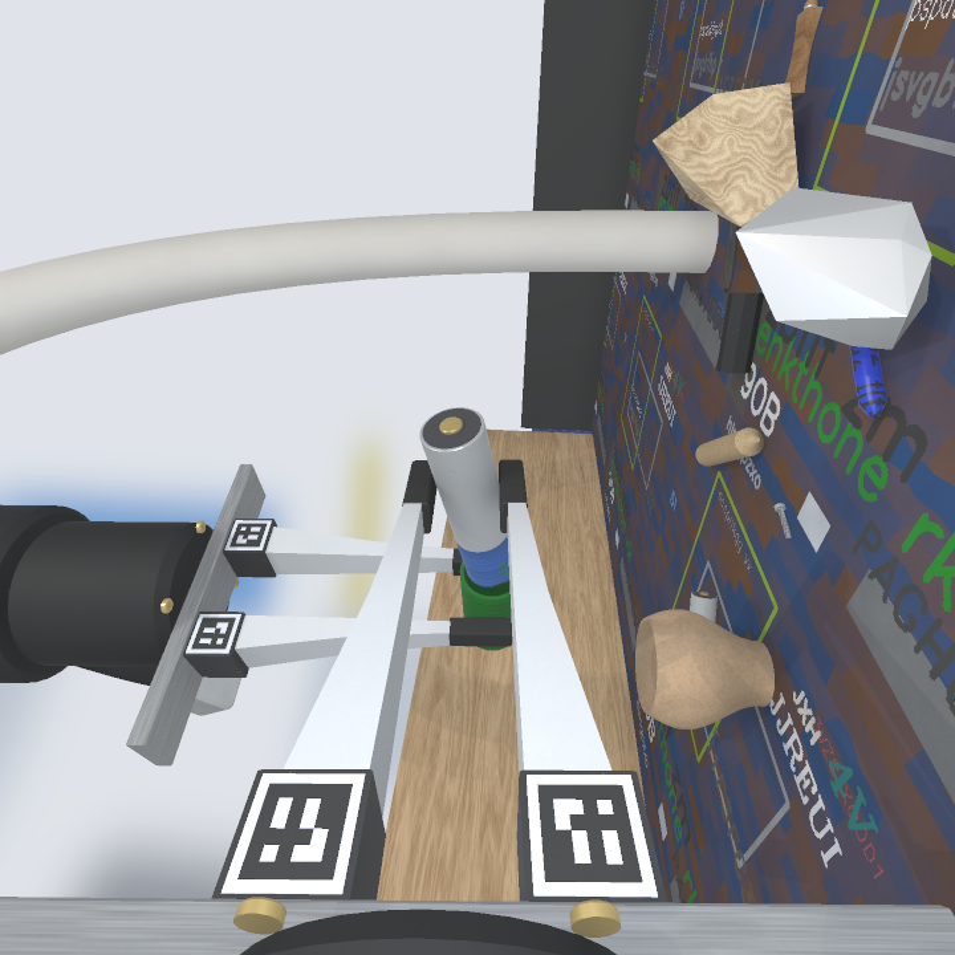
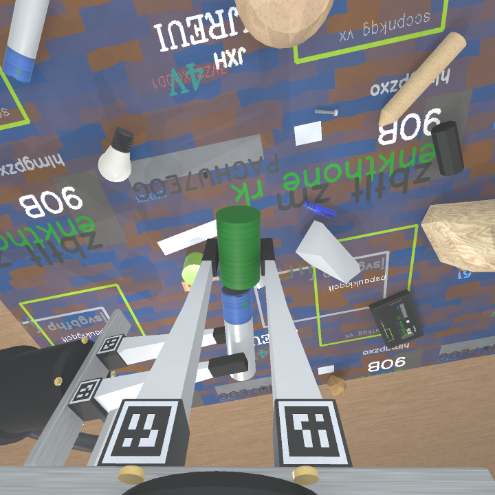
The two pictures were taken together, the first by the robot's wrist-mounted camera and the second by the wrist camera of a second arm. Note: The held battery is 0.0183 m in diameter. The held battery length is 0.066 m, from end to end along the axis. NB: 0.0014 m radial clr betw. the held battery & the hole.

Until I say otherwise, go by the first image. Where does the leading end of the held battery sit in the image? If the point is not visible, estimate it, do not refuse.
(492, 565)

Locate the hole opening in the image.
(492, 571)

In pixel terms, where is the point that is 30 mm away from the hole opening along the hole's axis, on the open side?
(491, 521)

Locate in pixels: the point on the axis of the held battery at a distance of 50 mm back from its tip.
(462, 466)

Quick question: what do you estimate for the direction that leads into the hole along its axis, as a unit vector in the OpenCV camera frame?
[0.02, 0.67, 0.74]

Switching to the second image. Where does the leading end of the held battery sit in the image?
(235, 288)

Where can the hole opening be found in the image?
(240, 277)

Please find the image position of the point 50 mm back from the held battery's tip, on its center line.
(241, 353)

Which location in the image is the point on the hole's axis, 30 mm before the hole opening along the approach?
(241, 314)

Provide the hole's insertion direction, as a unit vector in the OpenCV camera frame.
[-0.01, -0.86, -0.50]

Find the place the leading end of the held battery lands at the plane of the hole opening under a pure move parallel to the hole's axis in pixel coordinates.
(235, 277)

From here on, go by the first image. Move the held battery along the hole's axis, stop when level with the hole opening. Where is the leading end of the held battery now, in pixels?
(492, 577)

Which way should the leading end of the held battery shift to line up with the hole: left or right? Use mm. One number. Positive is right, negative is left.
0.0

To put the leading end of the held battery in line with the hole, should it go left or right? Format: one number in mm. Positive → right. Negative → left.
0.0

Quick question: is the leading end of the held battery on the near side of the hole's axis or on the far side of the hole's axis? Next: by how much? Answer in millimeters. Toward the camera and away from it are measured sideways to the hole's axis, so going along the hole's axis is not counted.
Near side, 2.9 mm

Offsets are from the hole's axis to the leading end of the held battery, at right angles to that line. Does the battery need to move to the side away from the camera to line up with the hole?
Yes

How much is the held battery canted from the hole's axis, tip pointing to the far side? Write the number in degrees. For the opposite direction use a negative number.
-3

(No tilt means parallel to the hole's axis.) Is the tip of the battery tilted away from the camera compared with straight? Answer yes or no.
no

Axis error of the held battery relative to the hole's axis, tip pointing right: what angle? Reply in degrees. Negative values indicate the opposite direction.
10

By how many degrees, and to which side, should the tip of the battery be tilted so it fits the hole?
10° to the left
